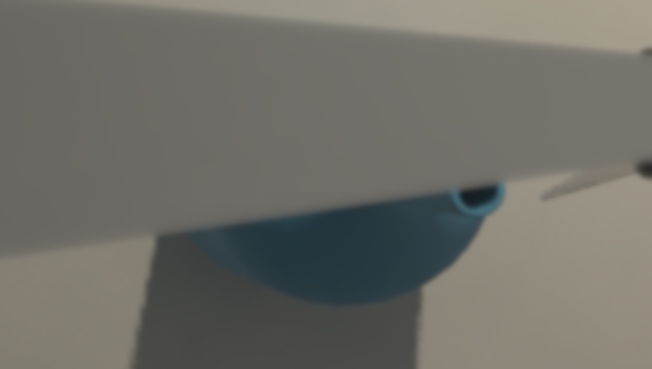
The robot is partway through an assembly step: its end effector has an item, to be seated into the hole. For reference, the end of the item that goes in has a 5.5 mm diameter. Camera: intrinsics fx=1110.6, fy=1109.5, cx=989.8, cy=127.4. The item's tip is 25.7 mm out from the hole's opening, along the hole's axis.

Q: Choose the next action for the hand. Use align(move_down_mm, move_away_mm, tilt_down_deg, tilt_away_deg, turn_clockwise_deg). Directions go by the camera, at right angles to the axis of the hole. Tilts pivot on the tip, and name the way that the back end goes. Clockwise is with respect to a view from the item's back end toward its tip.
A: align(0.1, -0.7, 13, 2, 0)
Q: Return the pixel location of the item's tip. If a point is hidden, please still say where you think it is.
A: [543, 197]
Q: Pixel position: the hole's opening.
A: [478, 190]
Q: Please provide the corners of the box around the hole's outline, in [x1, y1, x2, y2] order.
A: [458, 171, 498, 210]
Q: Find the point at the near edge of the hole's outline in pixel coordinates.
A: [458, 188]
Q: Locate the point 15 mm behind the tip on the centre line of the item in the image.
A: [582, 179]
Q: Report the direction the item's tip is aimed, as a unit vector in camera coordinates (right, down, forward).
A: [-0.68, 0.22, 0.70]
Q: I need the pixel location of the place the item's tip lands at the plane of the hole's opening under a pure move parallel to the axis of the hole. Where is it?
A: [482, 190]
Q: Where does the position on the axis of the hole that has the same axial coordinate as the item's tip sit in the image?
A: [538, 197]
